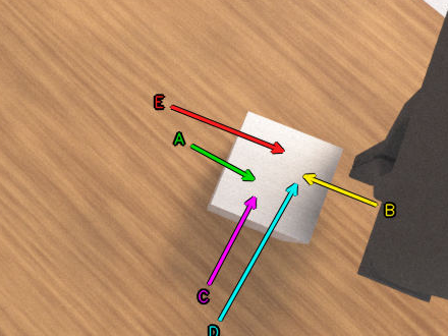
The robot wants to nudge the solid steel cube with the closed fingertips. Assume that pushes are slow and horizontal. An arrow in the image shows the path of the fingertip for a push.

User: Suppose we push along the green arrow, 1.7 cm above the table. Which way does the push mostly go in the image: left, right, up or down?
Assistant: right

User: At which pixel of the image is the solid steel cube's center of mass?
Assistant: (267, 182)

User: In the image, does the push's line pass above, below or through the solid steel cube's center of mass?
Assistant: Through it

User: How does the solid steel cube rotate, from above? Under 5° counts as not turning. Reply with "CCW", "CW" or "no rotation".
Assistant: no rotation
